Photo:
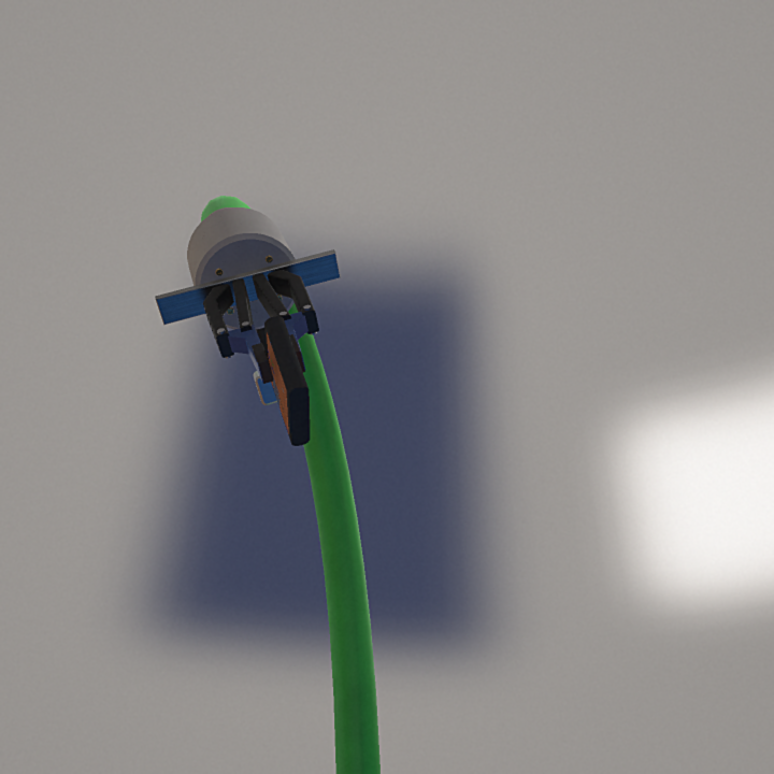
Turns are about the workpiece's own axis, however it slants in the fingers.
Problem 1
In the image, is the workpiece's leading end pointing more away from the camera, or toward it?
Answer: toward
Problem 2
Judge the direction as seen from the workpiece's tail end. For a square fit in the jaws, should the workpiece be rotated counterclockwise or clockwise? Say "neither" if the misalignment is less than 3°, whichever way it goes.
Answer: clockwise
